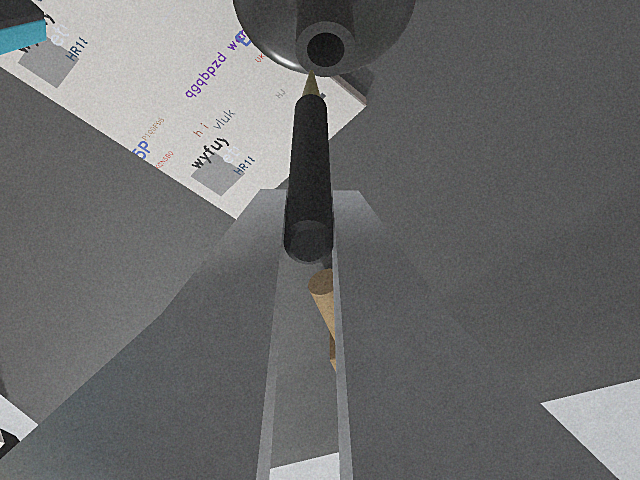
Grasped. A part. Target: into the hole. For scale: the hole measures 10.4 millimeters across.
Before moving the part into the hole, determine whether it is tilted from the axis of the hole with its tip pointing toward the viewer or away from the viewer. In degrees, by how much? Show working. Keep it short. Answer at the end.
If it were straight, the part would be seen about 29° from end-on
It's seen about 14° from end-on
Its tail end leans 29 - 14 = 15° toward the viewer, so its tip points away from the viewer
Answer: away, 15 degrees

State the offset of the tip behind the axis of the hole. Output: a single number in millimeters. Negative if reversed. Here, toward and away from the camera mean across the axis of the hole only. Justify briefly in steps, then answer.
Tip at [311, 71], hole at [325, 50]
Gap along the axis ≈ 13.6 mm
Pushed straight in, it lands at [311, 47]
Its miss has a component of 2.9 px toward the viewer
Scale that way ≈ 3.34 px/mm
Offset = 2.9 / 3.34 = 0.9 mm
Answer: -0.9
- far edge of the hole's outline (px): [325, 67]
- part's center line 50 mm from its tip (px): [310, 135]
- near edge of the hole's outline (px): [325, 32]
